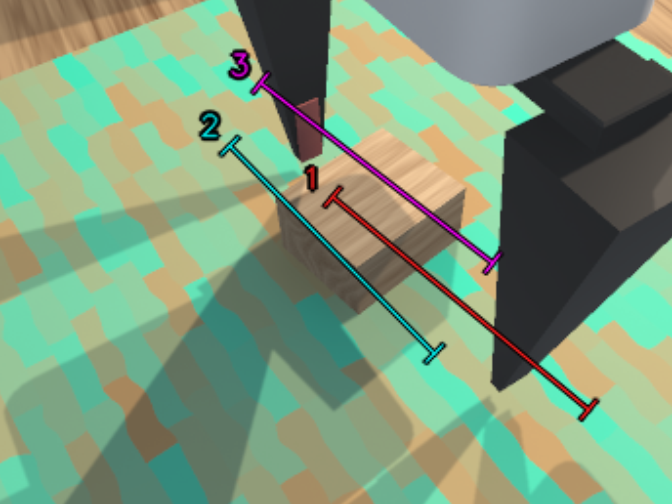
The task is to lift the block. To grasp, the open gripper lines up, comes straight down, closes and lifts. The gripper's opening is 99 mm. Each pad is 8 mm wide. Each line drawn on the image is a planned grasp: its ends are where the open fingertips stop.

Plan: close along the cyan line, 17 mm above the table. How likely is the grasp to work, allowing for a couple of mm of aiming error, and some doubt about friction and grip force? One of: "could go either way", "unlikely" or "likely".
likely
